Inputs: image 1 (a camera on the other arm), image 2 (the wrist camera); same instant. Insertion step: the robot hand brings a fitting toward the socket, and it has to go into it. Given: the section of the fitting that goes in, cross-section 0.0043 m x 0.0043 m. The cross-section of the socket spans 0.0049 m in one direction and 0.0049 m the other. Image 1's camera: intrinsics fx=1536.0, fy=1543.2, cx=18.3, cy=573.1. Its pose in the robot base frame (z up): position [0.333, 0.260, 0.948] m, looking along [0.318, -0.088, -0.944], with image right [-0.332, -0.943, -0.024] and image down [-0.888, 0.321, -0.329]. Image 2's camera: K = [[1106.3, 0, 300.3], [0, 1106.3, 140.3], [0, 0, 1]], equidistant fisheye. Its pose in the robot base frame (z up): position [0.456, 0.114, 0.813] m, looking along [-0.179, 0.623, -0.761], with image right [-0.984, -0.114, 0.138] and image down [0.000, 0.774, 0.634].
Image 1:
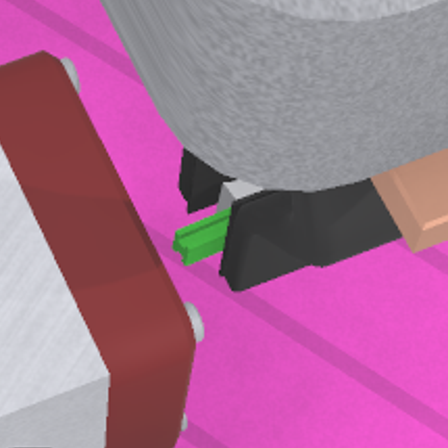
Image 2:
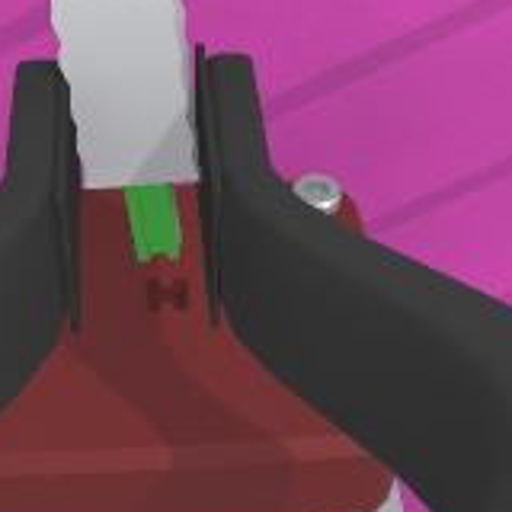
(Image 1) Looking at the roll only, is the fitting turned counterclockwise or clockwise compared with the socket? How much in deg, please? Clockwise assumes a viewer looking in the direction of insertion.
5° clockwise
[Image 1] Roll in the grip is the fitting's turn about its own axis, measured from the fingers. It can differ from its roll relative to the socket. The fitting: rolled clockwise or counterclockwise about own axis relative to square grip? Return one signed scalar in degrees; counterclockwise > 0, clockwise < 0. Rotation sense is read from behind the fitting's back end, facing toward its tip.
-6
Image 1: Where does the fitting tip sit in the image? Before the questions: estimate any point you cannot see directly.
(180, 248)
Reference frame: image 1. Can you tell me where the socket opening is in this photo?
(128, 277)
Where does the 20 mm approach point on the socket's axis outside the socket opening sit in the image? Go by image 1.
(240, 235)
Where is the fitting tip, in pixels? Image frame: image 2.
(160, 247)
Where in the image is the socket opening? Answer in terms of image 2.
(167, 294)
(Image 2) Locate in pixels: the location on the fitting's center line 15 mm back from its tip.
(138, 127)
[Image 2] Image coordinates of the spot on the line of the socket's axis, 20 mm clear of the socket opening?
(163, 159)
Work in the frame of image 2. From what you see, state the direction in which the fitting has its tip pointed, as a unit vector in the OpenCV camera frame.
[0.07, 0.84, 0.53]
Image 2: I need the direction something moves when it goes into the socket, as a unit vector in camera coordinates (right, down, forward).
[-0.06, 0.77, 0.63]
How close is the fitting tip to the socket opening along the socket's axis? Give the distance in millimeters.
9.3 mm
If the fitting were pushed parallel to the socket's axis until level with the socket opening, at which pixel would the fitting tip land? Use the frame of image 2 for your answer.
(162, 306)
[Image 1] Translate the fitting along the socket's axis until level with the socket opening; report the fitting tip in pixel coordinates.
(127, 268)
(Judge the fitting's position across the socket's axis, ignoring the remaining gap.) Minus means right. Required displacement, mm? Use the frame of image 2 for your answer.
-0.6 mm
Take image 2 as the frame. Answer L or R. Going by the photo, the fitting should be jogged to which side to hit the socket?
R
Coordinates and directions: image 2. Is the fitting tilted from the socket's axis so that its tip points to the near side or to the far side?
near side
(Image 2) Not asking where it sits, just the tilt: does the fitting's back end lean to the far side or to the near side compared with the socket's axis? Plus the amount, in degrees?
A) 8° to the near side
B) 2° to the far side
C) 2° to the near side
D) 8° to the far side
D
